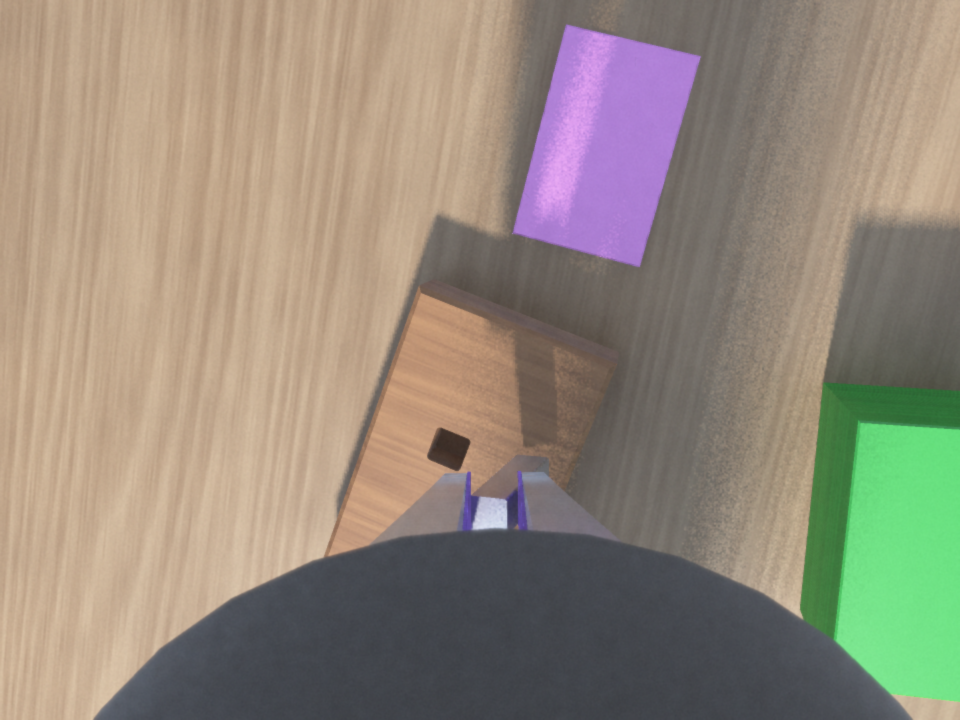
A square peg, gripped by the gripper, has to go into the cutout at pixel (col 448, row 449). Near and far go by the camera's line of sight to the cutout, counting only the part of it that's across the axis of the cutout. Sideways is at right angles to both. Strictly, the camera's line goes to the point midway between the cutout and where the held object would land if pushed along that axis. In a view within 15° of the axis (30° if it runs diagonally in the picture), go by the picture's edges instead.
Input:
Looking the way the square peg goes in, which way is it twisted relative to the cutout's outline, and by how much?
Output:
Counterclockwise, 21°
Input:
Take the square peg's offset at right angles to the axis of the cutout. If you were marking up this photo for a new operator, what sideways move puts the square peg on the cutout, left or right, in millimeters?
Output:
Left, 18.6 mm
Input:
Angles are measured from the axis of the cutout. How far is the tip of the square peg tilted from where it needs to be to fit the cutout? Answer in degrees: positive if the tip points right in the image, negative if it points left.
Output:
+9°
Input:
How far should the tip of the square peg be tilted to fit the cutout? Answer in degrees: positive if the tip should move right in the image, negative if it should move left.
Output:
-9°
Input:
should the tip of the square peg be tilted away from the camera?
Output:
yes
